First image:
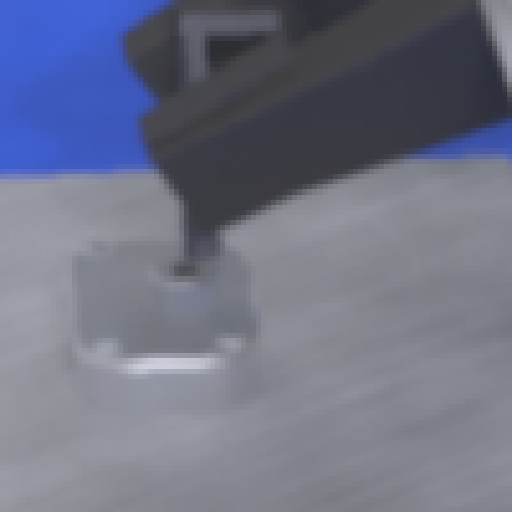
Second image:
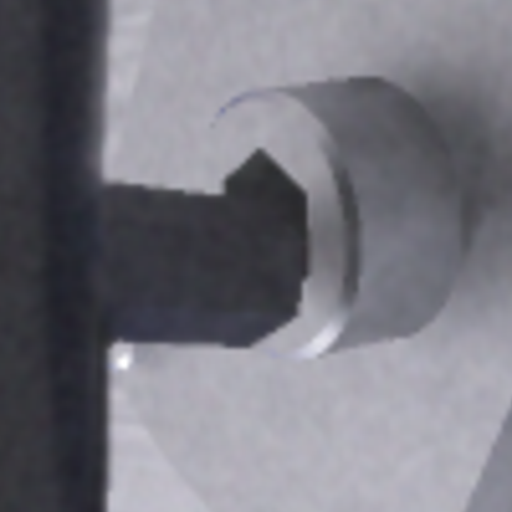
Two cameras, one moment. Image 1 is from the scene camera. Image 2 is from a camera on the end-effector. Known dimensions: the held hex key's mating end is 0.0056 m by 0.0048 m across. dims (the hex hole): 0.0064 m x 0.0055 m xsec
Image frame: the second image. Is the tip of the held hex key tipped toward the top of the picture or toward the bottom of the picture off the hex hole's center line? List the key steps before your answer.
Tip at (262, 274)
10 mm back along its center line: (57, 256)
If it were straight, that would be at (32, 318)
The difference has a component of 56.5 px toward the top of the picture
At about 29.04 px/mm, that's 56.5 / 29.04 = 1.9 mm
Its back end leans asin(1.9 / 10) = 11° that way, so its tip points toward the bottom of the picture
=> down
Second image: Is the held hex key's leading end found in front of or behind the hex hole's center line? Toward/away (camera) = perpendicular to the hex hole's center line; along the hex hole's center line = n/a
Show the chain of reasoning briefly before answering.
The second image: tip at (262, 274), hex hole at (265, 227)
The first image: tip at (201, 258), hex hole at (184, 270)
Let g be the gap along the axis, d the offset away from the second image's camera, and s the offset downward in the second image
s ≈ 1.8 mm
In the second image it looks 0.4 mm out along the axis: 0.81 g + 0.59 d - 0.01 s = 0.4
In the first image it looks 1.9 mm out along the axis: 0.92 g - 0.28 d - 0.28 s = 1.9
Solving: g = 2.0 mm, d = -2.0 mm
=> in front
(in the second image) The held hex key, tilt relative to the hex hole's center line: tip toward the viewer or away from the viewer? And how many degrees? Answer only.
11° away
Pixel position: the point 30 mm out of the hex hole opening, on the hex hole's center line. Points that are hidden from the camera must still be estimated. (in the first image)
(180, 92)
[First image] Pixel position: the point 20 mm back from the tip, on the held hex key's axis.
(197, 131)
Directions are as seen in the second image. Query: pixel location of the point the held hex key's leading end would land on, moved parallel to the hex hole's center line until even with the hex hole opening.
(303, 266)
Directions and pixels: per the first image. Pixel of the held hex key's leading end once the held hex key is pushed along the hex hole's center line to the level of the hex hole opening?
(201, 270)
